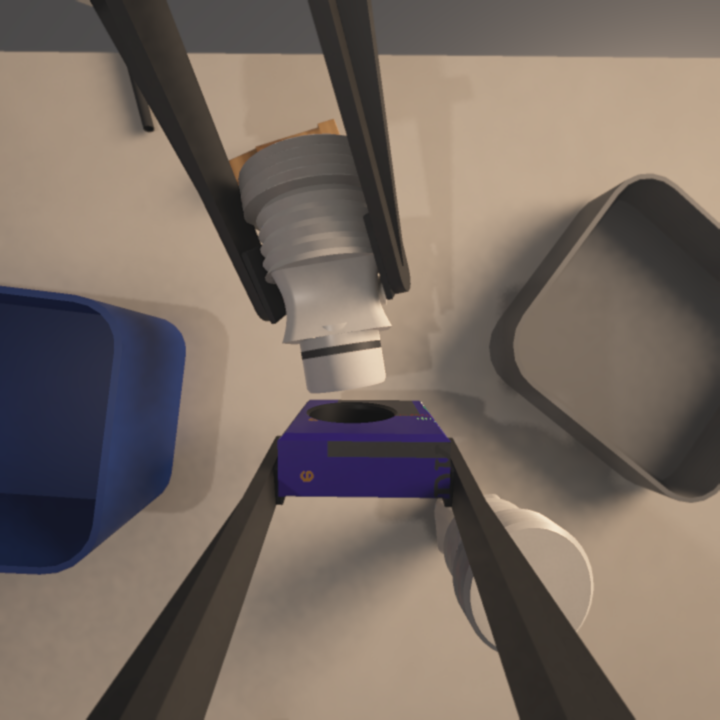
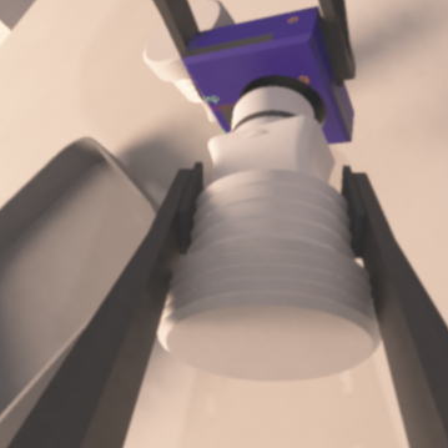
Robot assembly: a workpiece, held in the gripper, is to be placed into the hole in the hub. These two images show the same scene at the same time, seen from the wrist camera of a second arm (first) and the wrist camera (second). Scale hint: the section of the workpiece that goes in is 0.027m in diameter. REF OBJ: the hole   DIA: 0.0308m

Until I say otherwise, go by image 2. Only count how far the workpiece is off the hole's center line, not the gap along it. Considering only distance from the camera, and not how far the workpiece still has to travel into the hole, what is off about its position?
It is too close to the camera
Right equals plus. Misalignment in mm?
-2.4 mm
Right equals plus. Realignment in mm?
2.4 mm
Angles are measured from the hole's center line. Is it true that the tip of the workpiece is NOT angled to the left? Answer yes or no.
no
